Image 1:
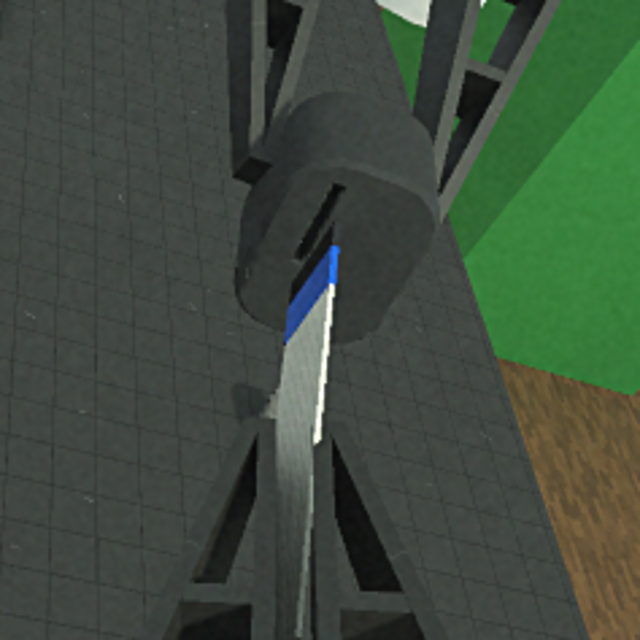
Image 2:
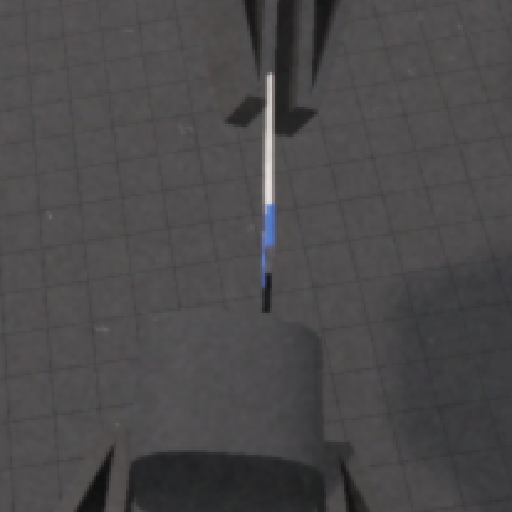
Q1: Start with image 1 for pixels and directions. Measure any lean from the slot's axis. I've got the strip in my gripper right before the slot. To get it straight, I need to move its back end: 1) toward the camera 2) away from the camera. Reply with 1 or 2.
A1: 1

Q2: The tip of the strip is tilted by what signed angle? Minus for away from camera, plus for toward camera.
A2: +7°

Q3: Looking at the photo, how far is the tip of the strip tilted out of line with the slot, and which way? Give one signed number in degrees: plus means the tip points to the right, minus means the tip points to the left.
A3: 3°

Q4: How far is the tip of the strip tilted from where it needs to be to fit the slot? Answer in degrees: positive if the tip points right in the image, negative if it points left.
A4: +3°

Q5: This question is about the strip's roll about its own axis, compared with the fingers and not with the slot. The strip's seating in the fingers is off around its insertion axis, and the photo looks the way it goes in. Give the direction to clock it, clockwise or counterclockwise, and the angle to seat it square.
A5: counterclockwise, 22°

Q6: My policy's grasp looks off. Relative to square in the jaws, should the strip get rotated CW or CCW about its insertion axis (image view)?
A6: CCW
